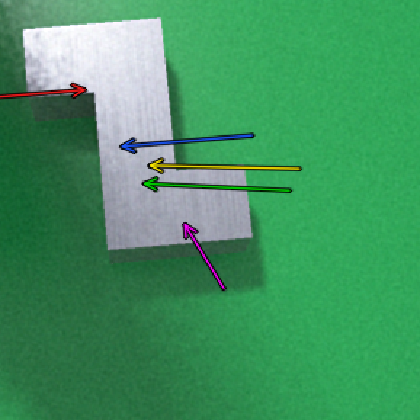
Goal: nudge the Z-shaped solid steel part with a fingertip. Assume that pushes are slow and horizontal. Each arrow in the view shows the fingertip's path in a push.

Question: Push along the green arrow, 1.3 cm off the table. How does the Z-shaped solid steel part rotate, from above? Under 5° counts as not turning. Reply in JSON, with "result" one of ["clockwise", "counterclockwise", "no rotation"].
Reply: {"result": "clockwise"}
